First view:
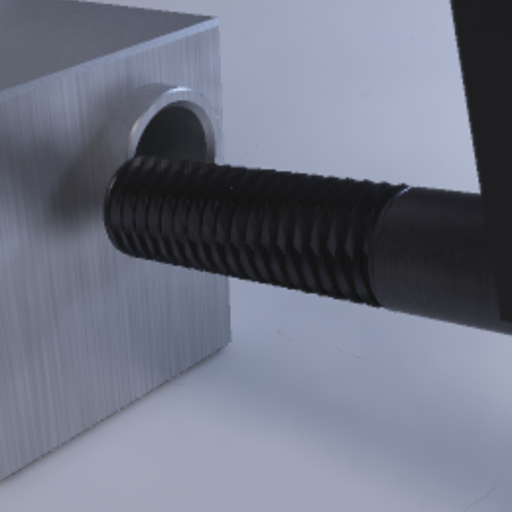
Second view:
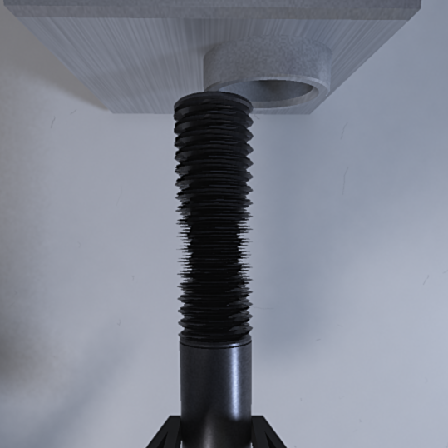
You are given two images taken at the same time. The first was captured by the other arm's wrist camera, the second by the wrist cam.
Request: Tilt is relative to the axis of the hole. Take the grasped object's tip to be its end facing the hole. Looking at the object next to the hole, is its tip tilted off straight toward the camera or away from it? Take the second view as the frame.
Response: Its tip is tilted off away from the camera.
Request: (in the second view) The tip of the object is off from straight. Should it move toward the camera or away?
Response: toward
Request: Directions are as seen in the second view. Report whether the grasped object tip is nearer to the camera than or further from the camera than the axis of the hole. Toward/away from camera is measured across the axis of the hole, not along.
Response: further
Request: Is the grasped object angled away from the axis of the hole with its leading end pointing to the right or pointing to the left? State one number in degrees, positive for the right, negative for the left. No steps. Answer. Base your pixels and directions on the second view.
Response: -1
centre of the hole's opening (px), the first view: (175, 162)
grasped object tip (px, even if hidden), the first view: (137, 205)
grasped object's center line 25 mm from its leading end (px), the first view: (239, 222)
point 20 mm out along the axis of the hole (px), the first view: (255, 181)
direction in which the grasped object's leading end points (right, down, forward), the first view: [-0.67, -0.19, 0.72]
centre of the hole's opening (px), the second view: (265, 95)
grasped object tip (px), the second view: (213, 105)
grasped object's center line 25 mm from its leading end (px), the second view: (214, 210)
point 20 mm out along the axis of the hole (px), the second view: (263, 185)
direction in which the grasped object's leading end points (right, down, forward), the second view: [-0.01, -0.99, -0.15]
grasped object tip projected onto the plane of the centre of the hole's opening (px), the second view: (213, 100)
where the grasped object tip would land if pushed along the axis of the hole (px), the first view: (133, 204)
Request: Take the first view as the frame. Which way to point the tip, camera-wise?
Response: Toward the camera.
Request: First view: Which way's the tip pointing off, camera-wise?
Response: Away from the camera.
